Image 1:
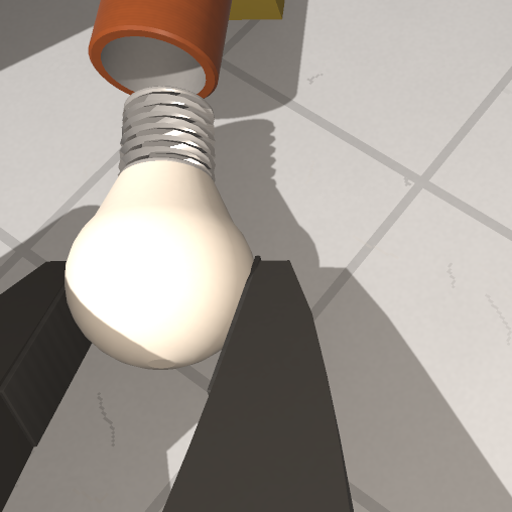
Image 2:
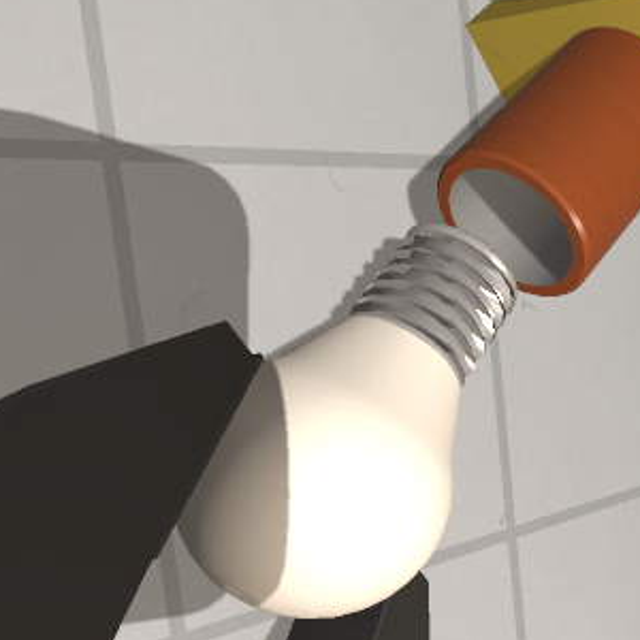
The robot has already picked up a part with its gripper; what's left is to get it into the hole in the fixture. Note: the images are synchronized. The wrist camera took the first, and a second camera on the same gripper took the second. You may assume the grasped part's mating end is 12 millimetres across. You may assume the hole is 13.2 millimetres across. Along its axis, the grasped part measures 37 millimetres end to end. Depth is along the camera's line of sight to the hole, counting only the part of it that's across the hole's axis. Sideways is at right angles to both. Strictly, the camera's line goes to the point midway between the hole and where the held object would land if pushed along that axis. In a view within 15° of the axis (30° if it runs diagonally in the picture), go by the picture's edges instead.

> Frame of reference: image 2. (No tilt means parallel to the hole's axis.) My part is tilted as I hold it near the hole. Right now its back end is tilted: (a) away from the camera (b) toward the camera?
a
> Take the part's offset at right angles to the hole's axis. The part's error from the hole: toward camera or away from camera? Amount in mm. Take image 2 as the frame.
Away from camera, 4 mm.
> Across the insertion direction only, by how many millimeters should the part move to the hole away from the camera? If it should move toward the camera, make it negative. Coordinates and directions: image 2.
-4 mm
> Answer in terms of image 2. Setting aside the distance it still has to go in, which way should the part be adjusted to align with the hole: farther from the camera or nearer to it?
Nearer
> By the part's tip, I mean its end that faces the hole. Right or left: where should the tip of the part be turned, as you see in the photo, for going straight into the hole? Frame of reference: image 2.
right
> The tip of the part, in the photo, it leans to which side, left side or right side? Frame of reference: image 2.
left
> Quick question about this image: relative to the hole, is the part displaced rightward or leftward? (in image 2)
It's displaced leftward.
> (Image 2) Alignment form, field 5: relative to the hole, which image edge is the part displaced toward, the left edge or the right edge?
Left edge
